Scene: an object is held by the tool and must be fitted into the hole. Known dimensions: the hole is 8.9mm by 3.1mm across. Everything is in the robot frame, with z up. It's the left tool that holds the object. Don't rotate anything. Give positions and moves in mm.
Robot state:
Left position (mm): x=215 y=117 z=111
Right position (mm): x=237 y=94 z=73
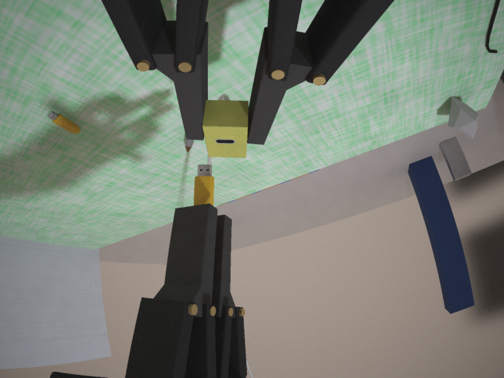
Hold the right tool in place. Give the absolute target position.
x=237 y=94 z=73
